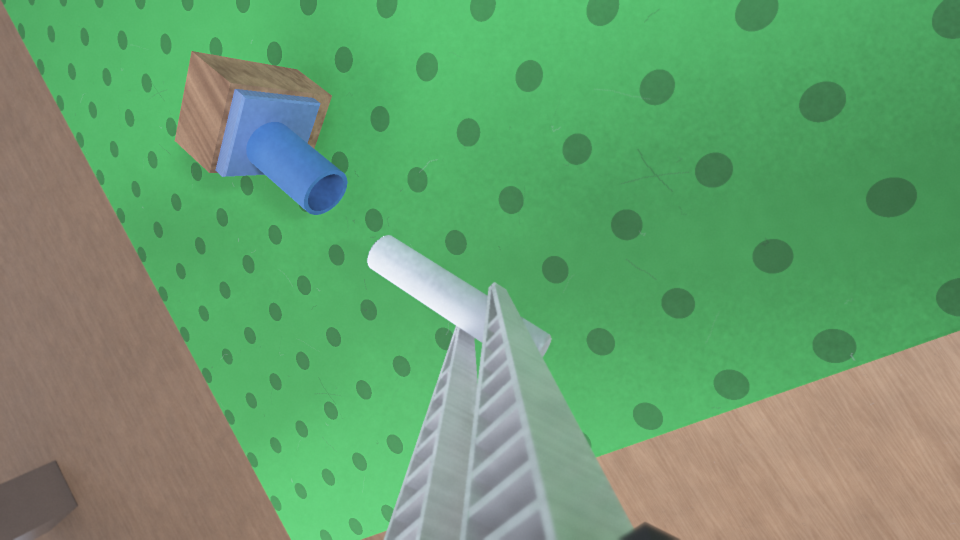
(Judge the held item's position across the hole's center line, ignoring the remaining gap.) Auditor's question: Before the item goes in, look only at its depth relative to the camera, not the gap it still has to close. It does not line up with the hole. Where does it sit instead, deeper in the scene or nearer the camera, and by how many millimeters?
Nearer the camera, 7 mm
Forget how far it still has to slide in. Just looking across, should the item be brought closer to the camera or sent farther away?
farther away
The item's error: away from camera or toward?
Toward the camera.
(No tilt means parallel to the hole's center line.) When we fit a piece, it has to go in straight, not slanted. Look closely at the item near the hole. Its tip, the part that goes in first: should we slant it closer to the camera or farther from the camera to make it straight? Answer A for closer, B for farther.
A
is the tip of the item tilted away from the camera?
yes
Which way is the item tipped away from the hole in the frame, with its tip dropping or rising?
dropping
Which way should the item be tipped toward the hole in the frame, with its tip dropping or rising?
rising
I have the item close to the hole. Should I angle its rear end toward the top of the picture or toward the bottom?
Bottom
